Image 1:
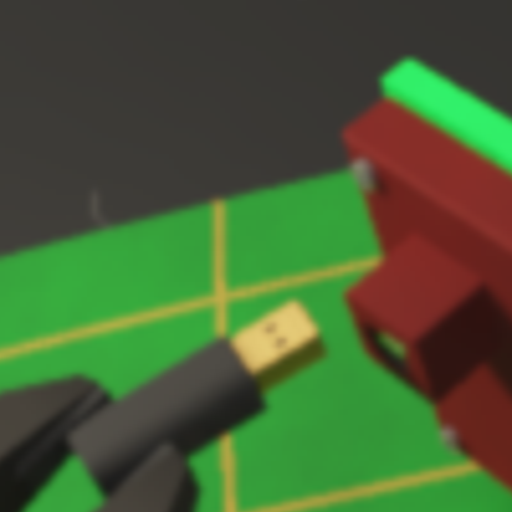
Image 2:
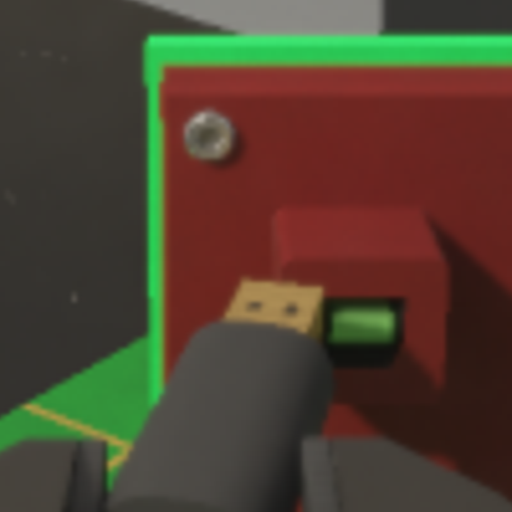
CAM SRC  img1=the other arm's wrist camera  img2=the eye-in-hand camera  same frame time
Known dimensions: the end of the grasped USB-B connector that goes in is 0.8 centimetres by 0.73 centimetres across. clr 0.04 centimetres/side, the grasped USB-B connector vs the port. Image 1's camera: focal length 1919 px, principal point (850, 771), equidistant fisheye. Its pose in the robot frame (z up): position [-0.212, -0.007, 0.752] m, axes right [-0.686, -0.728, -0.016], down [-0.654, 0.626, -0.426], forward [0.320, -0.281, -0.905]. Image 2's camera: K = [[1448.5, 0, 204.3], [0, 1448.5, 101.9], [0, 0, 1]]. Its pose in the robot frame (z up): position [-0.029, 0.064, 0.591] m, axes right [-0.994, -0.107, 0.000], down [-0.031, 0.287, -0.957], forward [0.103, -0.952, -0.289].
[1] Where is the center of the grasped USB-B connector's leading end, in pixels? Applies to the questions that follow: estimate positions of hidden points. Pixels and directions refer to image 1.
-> (314, 330)
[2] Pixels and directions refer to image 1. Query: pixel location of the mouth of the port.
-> (389, 350)
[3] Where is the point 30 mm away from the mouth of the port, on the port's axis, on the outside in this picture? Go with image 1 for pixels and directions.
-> (245, 477)
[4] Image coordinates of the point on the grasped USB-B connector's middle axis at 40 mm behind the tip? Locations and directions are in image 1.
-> (90, 468)
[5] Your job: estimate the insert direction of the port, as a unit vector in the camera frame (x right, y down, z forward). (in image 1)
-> [0.65, -0.69, 0.31]
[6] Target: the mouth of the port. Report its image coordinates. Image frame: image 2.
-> (362, 333)
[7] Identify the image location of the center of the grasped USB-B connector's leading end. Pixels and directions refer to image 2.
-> (283, 316)
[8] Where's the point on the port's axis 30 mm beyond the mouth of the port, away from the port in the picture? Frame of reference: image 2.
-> (399, 489)
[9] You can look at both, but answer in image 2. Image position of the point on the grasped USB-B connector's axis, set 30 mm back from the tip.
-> (212, 480)
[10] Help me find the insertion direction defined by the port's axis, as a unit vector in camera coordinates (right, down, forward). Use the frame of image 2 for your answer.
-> [0.00, -0.29, 0.96]
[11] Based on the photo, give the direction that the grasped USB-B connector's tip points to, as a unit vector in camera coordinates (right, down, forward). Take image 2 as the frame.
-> [0.24, -0.30, 0.92]
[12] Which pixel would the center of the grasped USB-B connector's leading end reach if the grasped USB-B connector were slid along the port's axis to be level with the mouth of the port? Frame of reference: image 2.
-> (280, 289)
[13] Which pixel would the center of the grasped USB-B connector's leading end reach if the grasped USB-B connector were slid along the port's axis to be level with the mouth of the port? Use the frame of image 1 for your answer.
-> (345, 303)
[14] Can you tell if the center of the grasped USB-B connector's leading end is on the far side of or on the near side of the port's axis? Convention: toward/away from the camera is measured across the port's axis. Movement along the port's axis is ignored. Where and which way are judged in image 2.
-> Near side
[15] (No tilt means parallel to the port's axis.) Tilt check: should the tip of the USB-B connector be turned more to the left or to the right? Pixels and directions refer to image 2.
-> left
